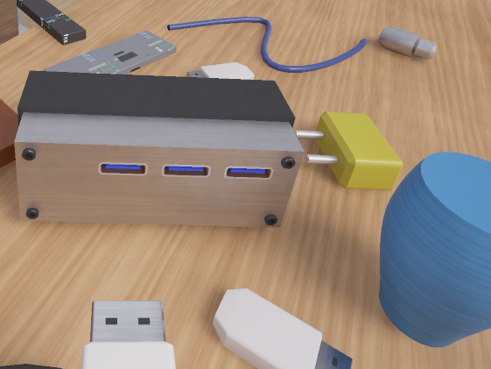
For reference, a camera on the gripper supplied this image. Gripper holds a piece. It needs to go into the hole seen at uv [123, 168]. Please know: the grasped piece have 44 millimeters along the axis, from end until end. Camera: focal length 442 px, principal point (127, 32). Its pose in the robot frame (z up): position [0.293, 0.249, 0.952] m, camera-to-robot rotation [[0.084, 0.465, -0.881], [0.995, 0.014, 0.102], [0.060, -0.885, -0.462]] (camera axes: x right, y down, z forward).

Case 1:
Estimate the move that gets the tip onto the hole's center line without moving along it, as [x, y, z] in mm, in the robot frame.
[0.0, 0.6, -19.3]
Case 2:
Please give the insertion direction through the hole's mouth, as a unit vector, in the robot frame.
[-1.00, 0.07, 0.00]
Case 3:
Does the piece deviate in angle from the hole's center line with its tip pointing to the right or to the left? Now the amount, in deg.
0°
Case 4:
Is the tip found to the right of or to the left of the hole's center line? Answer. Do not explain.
right
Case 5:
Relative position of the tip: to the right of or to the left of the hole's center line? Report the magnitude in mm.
0.7 mm right
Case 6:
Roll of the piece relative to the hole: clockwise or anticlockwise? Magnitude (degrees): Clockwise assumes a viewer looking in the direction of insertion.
2° anticlockwise
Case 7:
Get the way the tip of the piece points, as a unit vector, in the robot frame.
[-1.00, 0.07, 0.00]
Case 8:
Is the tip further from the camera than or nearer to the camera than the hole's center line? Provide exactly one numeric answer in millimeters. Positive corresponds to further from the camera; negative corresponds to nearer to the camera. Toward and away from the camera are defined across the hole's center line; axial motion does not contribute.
-19.3
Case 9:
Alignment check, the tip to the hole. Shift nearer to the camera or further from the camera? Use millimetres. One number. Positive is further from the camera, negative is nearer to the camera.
19.3
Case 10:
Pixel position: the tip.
(127, 305)
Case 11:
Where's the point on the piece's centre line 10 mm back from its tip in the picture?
(127, 349)
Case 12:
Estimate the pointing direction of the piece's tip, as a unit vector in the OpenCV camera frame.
[-0.02, -0.46, 0.89]
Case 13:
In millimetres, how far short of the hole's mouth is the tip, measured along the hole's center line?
65.2 mm
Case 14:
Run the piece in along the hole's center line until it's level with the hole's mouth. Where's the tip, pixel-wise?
(124, 131)
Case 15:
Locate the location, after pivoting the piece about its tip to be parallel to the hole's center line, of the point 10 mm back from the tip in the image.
(127, 349)
